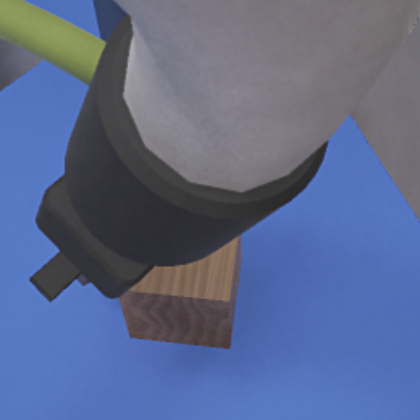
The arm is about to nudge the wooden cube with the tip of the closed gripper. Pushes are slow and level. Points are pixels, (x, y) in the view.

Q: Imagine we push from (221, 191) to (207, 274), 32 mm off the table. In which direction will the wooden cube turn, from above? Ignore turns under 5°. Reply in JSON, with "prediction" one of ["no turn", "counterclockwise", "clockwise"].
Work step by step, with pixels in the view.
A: In the view, it goes mostly down.
The center of mass is at (184, 274).
The push's line passes right of the center of mass.
Pushing down, right of the center of mass, turns it clockwise.
Answer: {"prediction": "clockwise"}
